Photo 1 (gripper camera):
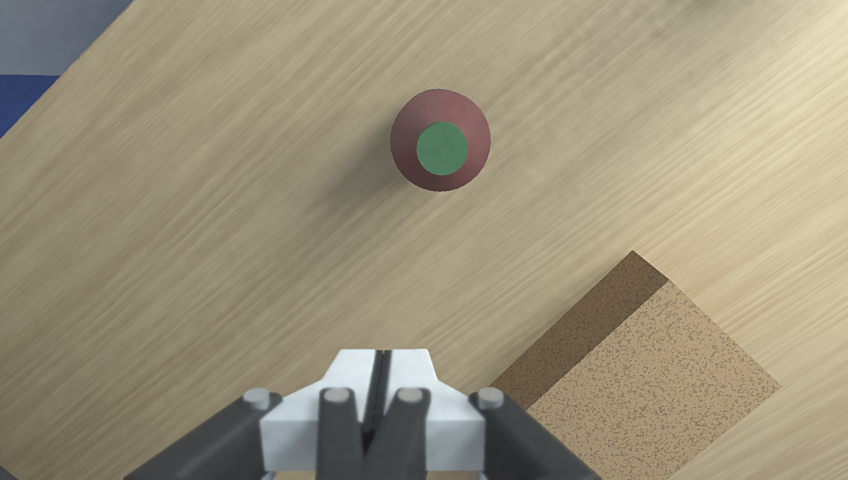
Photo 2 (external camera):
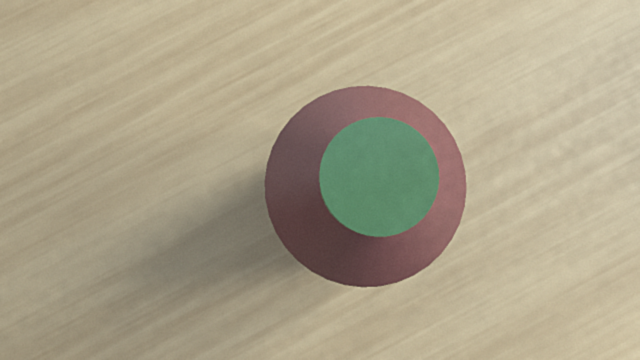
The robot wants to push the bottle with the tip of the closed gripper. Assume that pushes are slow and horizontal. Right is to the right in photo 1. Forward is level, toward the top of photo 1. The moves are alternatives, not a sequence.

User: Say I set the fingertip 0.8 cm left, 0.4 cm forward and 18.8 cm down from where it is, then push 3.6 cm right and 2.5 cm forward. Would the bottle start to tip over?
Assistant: Yes

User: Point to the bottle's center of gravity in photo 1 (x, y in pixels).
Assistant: [439, 136]

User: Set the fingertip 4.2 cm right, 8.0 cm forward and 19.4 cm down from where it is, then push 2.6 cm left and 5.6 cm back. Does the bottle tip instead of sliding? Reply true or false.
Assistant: true

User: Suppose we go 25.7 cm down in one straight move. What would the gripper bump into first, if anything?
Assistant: The bottle
